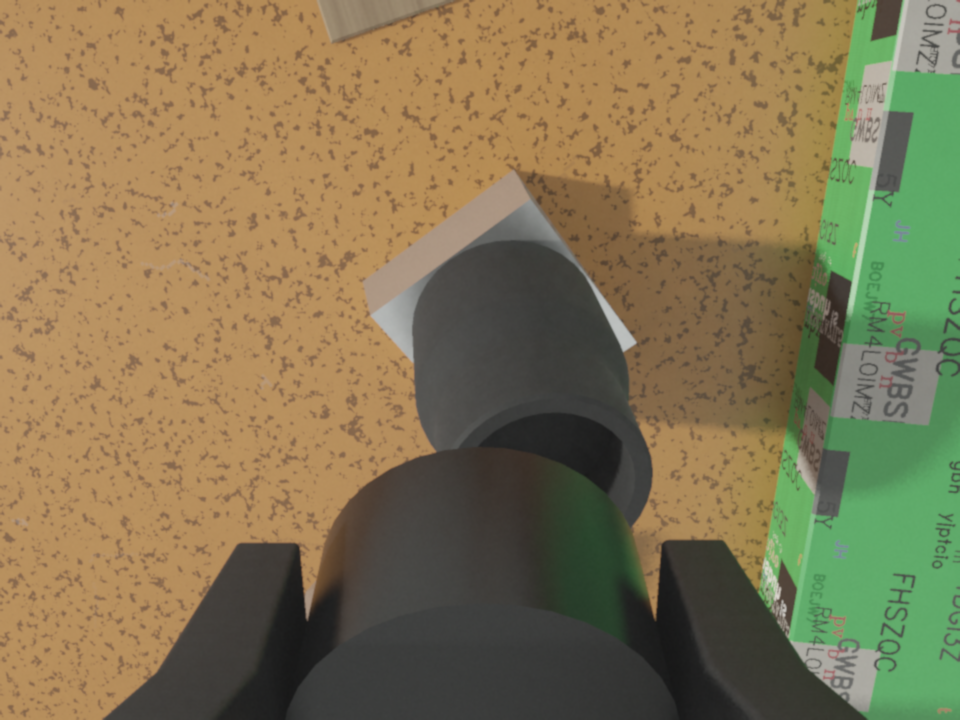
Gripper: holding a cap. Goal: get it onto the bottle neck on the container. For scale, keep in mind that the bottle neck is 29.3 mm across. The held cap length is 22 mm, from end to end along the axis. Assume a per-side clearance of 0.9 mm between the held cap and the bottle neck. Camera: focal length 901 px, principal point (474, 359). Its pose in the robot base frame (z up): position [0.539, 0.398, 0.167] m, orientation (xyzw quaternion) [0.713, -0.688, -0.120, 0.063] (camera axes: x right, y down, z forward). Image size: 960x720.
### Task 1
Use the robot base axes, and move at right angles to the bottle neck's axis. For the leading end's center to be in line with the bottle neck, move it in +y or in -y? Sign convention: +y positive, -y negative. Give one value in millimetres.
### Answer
-11
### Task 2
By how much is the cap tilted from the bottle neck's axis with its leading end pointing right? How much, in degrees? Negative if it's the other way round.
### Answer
4
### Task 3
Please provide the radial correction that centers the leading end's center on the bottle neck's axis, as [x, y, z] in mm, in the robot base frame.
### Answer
[-4.5, -11.0, -2.9]
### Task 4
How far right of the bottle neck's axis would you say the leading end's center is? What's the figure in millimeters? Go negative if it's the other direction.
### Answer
-10
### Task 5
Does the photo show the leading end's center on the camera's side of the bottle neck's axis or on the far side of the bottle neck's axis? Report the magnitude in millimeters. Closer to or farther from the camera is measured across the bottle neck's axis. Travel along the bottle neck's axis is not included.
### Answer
7 mm to the camera's side
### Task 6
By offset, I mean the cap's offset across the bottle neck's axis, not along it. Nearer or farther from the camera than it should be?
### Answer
nearer
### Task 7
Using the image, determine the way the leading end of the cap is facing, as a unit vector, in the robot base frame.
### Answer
[0.22, 0.09, -0.97]
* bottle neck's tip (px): (547, 488)
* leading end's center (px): (480, 578)
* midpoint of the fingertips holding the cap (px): (481, 629)
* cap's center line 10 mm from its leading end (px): (480, 647)
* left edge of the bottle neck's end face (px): (445, 508)
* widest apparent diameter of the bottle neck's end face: 207 px
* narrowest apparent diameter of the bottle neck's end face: 168 px
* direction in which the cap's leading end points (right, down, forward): [0.00, -0.47, 0.88]
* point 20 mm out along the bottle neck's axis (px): (573, 590)
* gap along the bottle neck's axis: 23 mm
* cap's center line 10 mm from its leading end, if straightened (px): (488, 646)
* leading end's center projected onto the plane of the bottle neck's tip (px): (465, 461)
